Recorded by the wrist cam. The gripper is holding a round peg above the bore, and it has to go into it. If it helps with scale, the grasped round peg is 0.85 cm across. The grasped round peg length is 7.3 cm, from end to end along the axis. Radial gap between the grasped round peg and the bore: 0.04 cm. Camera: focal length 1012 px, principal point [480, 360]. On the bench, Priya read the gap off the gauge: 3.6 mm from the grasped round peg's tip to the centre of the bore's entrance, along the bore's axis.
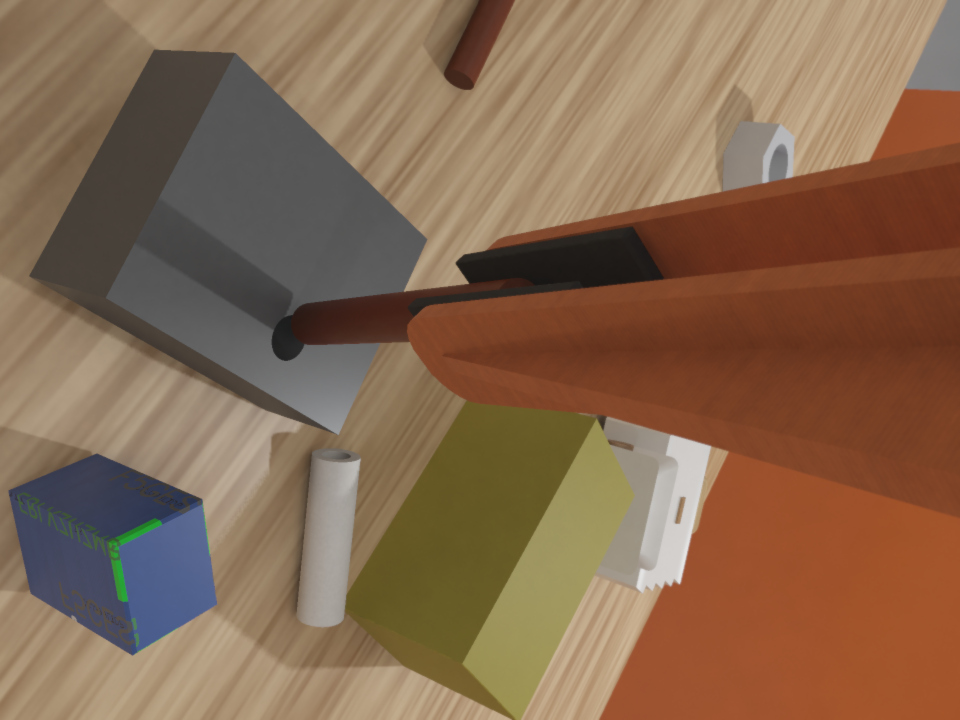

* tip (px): [310, 324]
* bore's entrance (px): [289, 338]
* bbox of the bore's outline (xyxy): [271, 315, 306, 360]
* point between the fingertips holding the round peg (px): [464, 321]
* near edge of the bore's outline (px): [272, 333]
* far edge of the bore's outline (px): [305, 342]
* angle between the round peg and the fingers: 0°
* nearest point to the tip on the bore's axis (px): [301, 341]
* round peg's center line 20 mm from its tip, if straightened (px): [385, 343]
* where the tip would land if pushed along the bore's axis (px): [298, 320]

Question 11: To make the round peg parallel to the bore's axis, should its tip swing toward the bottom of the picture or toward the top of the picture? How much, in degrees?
7° up

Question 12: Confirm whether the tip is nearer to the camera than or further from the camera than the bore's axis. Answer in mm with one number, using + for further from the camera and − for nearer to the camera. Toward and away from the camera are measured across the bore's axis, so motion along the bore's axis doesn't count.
1.2

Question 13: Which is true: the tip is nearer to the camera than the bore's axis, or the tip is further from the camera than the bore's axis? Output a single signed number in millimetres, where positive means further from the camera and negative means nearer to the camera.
1.2

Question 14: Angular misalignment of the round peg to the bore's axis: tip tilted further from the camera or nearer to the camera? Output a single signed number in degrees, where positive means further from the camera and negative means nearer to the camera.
24

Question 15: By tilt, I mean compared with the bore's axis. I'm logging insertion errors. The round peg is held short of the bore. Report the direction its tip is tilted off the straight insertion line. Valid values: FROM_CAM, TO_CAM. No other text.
FROM_CAM
